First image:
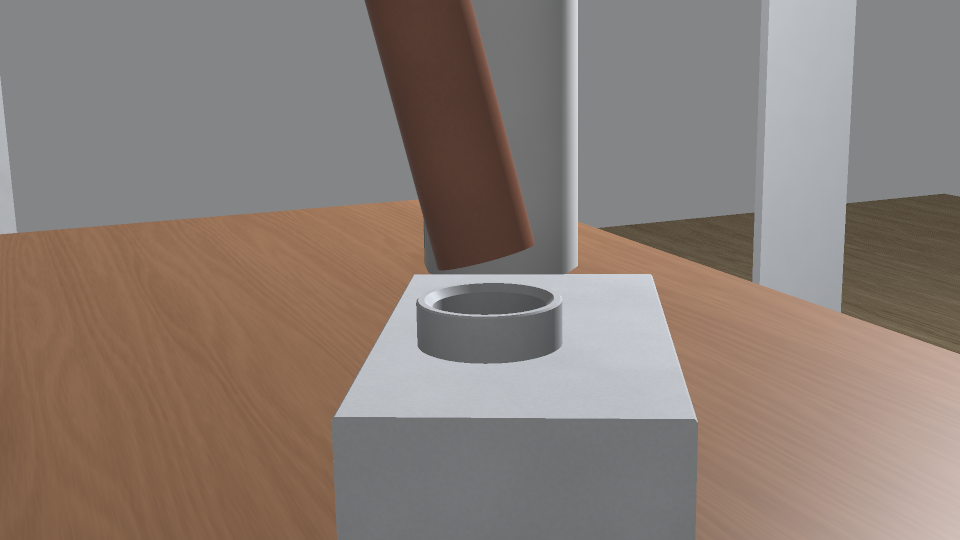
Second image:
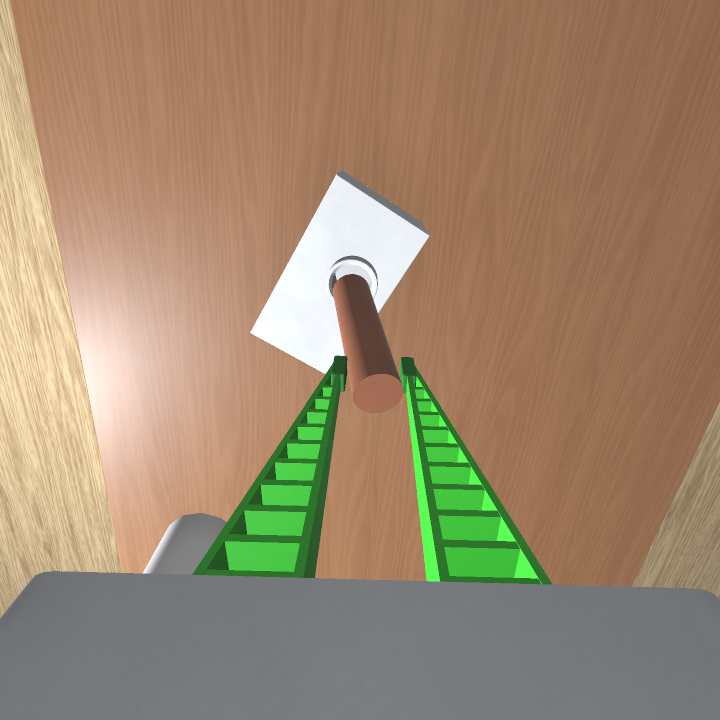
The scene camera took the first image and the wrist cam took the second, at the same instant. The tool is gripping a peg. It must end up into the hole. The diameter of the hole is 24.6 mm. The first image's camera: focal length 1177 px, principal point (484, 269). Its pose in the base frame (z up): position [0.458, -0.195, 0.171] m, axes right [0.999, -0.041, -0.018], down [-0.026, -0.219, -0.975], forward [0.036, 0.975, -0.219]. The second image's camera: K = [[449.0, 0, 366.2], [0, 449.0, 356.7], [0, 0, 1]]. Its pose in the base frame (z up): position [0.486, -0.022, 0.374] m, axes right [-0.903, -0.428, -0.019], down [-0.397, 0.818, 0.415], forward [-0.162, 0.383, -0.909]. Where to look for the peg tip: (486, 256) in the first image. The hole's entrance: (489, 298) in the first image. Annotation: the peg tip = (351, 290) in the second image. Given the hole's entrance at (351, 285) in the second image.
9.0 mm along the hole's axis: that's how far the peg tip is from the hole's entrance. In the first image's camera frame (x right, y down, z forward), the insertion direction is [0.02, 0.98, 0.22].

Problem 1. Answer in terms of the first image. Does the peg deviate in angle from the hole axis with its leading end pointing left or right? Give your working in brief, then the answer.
Leading end at (486, 256)
50 mm back along its center line: (424, 25)
If it were straight, that would be at (481, 16)
The difference has a component of 57.8 px left
At about 4.84 px/mm, that's 57.8 / 4.84 = 11.9 mm
Its rear end leans asin(11.9 / 50) = 14° that way, so its leading end points right
Answer: Right
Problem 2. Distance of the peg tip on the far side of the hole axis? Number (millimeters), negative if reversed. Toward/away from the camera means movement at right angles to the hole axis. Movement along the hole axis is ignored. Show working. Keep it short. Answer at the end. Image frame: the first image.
The first image: leading end at (486, 256), hole at (489, 298)
The second image: leading end at (351, 290), hole at (351, 285)
Let g be the gap along the axis, d the offset away from the first image's camera, and s the offset to the right in the first image
s ≈ -0.5 mm
In the first image it looks 9.0 mm out along the axis: 0.97 g + 0.24 d = 9.0
In the second image it looks 3.4 mm out along the axis: 0.27 g + 0.92 d - 0.28 s = 3.4
Solving: g = 9.1 mm, d = 0.9 mm
Answer: 0.9
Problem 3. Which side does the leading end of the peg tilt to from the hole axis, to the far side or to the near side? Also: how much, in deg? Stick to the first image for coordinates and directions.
Near side, 6 degrees
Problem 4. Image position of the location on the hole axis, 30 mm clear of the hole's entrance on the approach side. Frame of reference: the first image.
(486, 158)
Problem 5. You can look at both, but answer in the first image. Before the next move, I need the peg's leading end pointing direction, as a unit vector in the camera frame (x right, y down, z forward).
[0.26, 0.96, 0.12]
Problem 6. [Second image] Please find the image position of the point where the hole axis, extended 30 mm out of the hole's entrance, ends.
(349, 300)
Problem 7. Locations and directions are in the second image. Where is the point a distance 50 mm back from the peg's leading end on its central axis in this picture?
(363, 337)
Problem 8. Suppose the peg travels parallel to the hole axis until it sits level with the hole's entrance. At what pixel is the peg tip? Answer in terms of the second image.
(351, 286)
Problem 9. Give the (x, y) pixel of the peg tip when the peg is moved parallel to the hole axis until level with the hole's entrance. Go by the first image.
(486, 297)
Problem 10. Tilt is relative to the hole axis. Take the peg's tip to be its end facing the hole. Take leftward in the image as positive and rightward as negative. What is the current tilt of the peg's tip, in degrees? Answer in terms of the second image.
12°
